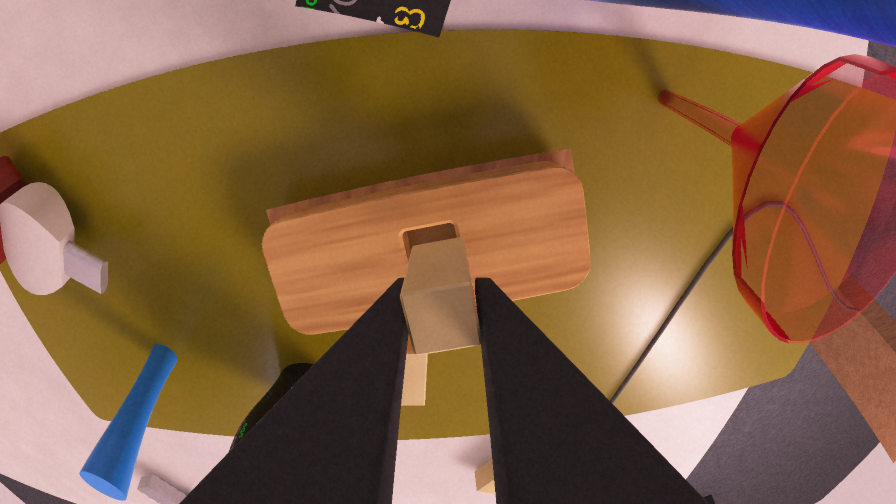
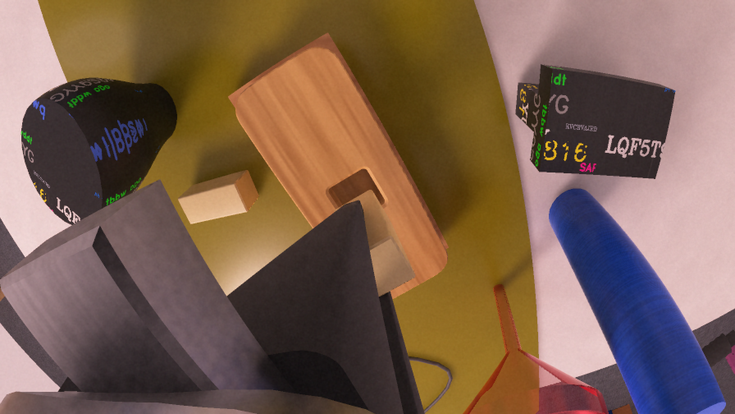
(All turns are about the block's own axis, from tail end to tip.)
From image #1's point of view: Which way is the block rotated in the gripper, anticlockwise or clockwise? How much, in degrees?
11° anticlockwise

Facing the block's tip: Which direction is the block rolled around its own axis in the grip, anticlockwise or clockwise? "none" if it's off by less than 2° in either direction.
Clockwise

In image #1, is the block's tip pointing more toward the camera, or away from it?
Away

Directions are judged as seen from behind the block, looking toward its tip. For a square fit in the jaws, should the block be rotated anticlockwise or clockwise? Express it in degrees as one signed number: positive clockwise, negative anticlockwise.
11

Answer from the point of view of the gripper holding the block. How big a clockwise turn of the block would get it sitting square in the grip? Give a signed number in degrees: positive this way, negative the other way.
11
